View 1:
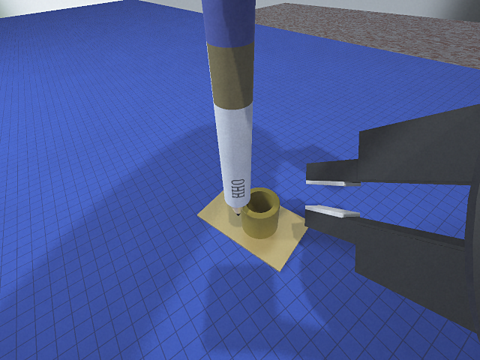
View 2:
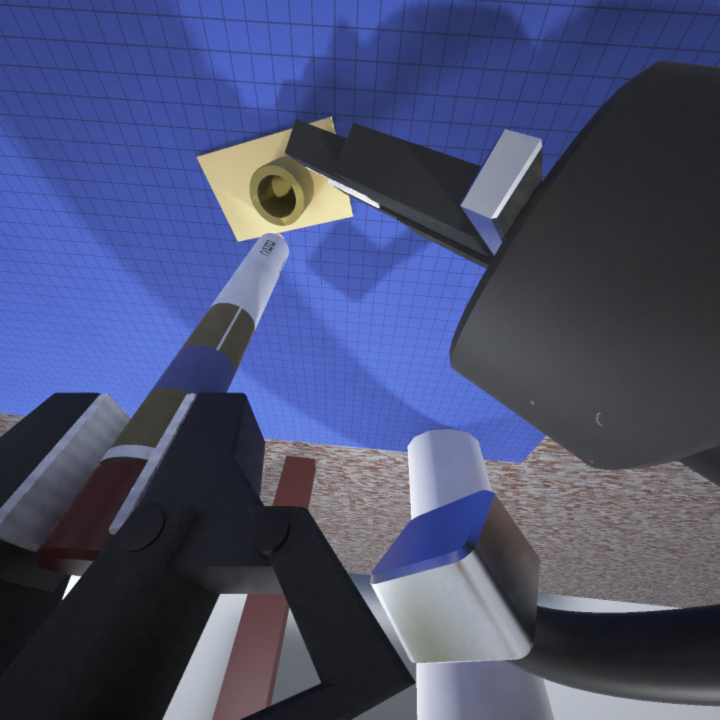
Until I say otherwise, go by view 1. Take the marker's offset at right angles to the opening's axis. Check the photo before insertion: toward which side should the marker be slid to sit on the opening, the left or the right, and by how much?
The right, 14.2 mm
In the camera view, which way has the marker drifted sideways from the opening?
To the left
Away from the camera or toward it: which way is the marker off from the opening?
toward
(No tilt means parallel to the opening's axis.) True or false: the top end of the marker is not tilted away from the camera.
True
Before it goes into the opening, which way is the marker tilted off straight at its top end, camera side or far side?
Camera side
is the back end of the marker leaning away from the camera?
no
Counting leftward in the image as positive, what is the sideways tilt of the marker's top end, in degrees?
-2°
